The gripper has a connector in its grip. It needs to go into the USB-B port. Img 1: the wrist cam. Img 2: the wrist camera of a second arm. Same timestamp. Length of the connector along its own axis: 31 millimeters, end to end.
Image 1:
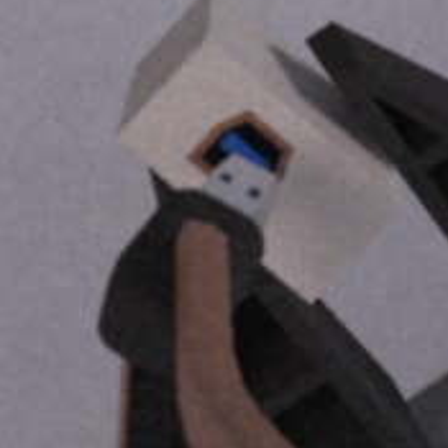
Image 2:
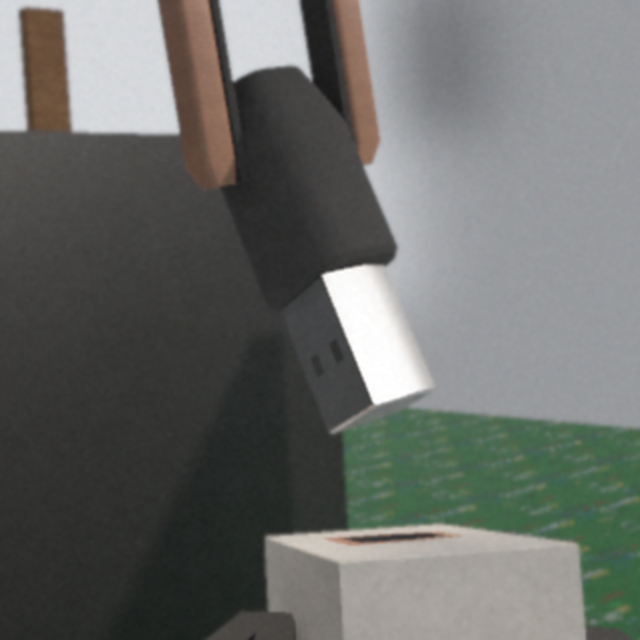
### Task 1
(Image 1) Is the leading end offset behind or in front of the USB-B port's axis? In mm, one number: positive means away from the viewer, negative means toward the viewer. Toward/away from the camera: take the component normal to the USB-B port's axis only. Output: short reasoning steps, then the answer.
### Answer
Image 1: leading end at (244, 188), USB-B port at (244, 157)
Image 2: leading end at (386, 410), USB-B port at (394, 537)
Let g be the gap along the axis, d the offset away from image 1's camera, and s the offset to the right in image 1
s ≈ 0.1 mm
In image 1 it looks 3.6 mm out along the axis: 0.33 g + 0.94 d = 3.6
In image 2 it looks 10.6 mm out along the axis: 1.0 g - 0.06 d - 0.04 s = 10.6
Solving: g = 10.6 mm, d = 0.1 mm
So: 0.1

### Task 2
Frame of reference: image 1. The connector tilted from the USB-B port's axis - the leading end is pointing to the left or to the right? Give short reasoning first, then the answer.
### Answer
Leading end at (244, 188)
30 mm back along its center line: (146, 326)
If it were straight, that would be at (243, 304)
The difference has a component of 97.6 px to the left
At about 10.56 px/mm, that's 97.6 / 10.56 = 9.2 mm
Its back end leans asin(9.2 / 30) = 18° that way, so its leading end points to the right
So: Right

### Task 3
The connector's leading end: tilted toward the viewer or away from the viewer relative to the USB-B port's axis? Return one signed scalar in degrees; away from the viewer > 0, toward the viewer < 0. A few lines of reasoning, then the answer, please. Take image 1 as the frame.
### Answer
Leading end at (244, 188)
30 mm back along its center line: (146, 326)
If it were straight, that would be at (243, 304)
The difference has a component of 32.2 px away from the viewer
At about 9.87 px/mm, that's 32.2 / 9.87 = 3.3 mm
Its back end leans asin(3.3 / 30) = 6° that way, so its leading end points toward the viewer
So: -6

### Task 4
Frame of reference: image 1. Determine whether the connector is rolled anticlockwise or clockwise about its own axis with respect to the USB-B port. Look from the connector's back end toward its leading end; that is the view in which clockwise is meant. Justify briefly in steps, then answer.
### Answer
Across its leading end, its midline runs from (214, 172) to (275, 205)
Matched to the USB-B port, that would run from (219, 164) to (270, 213)
So it's rolled about 19° anticlockwise
So: Anticlockwise
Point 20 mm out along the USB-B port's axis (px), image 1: (244, 219)
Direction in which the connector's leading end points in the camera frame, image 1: [0.37, -0.27, 0.89]
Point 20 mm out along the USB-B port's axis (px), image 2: (378, 301)
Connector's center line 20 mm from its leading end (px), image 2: (300, 201)
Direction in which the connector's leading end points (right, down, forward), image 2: [0.37, 0.91, -0.22]
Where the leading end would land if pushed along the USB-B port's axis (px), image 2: (394, 537)
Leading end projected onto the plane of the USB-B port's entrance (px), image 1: (245, 157)
